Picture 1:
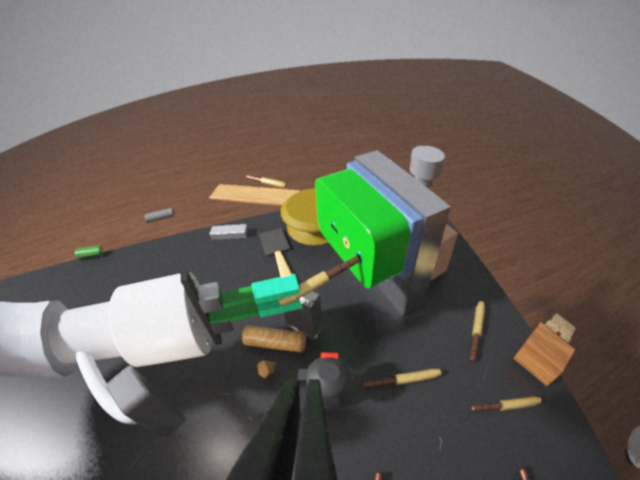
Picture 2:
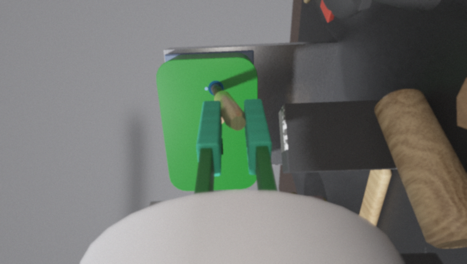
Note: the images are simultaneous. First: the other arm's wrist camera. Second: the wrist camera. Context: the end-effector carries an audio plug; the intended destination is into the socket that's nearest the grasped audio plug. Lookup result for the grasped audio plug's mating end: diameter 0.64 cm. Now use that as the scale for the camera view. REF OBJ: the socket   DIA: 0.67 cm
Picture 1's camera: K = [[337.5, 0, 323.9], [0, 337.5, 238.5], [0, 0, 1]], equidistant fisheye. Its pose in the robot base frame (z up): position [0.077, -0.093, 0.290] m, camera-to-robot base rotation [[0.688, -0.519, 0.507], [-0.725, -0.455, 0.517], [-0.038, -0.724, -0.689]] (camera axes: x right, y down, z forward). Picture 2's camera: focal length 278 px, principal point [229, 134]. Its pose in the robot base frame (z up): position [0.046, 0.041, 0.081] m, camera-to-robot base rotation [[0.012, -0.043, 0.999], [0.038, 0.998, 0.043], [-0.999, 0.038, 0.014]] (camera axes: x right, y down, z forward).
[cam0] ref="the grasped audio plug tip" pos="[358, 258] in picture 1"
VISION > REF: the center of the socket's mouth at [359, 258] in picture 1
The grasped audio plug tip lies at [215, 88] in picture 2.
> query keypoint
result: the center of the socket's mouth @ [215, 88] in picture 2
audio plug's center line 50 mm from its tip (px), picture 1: [304, 288]
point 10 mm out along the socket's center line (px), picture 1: [348, 262]
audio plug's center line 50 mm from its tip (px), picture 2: [229, 109]
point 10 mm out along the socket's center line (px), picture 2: [215, 91]
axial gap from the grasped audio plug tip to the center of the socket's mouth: 0.5 mm
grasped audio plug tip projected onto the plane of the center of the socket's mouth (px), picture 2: [215, 88]
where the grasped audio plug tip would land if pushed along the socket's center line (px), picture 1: [359, 258]

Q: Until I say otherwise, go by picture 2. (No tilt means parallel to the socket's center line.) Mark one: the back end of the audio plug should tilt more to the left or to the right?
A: left

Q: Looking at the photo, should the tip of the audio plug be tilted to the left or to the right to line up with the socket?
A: To the right.

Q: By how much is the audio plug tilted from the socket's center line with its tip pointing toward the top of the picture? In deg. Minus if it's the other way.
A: 0

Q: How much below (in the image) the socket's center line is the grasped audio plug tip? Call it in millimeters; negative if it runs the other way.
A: 0.0

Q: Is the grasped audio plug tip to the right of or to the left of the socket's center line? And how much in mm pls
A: left, 0.1 mm

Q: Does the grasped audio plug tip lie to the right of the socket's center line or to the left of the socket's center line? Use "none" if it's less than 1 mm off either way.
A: none
